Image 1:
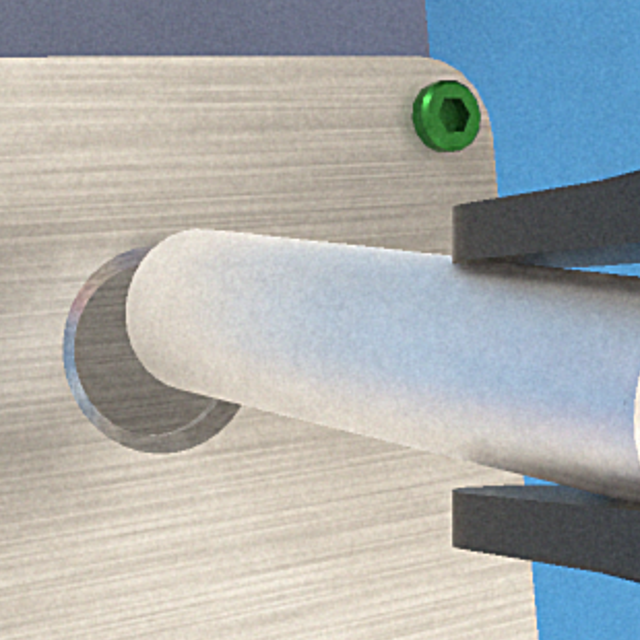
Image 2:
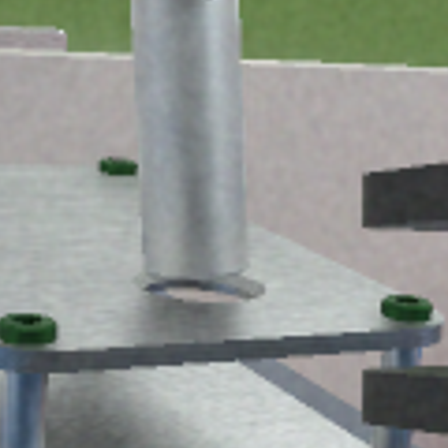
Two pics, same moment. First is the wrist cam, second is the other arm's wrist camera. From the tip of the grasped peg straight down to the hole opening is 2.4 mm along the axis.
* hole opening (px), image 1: (162, 349)
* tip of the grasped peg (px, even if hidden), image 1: (195, 309)
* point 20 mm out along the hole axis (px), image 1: (282, 346)
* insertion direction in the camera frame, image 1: [-0.59, 0.00, 0.81]
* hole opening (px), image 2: (199, 284)
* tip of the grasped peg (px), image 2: (196, 272)
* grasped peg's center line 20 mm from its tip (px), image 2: (189, 112)
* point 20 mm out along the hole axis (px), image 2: (212, 129)
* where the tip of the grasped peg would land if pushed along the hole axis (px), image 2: (195, 291)
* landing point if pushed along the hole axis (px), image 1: (182, 310)
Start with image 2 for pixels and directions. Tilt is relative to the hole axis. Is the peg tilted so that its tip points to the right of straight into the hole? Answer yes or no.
yes
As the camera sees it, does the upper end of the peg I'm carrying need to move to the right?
Yes
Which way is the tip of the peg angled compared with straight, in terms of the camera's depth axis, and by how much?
Toward the camera, 5°
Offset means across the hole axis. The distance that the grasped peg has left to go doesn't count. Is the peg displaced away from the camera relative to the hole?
No
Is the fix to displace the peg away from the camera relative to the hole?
Yes
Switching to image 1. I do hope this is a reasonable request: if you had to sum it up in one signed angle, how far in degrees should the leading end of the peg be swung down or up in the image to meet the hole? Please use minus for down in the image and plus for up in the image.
-7°
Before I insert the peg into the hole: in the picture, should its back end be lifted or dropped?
Lifted
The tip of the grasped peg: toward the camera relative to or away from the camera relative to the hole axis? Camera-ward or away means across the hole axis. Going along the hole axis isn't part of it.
away
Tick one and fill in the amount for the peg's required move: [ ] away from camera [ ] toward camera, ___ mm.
Toward camera, 1.9 mm
